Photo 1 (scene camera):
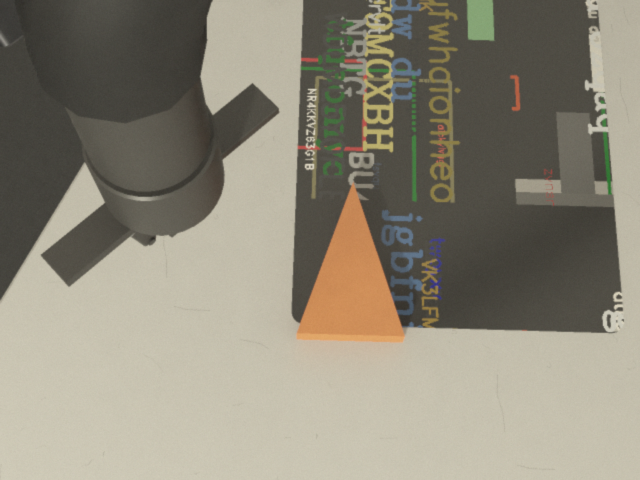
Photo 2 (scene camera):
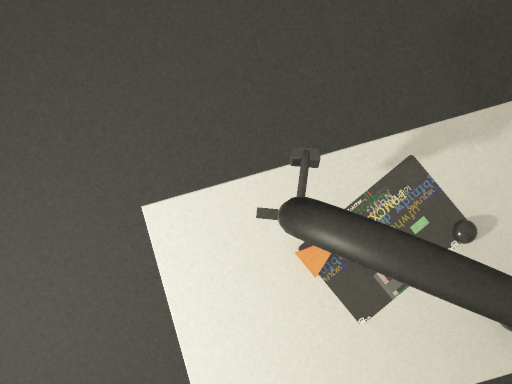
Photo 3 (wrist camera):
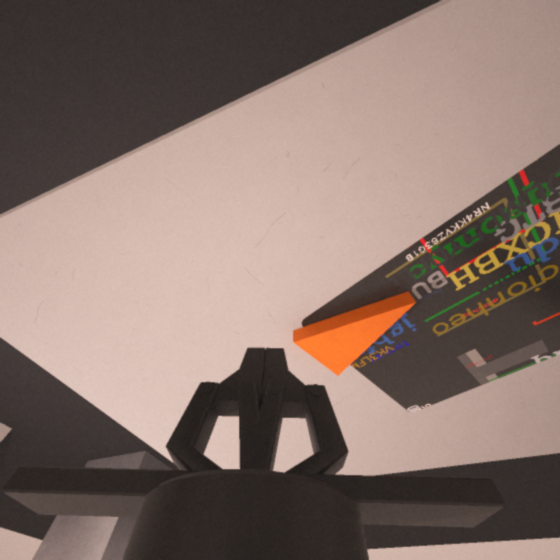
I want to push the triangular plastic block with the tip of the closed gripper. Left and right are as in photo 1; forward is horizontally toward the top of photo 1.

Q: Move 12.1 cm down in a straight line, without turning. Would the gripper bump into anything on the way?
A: Yes
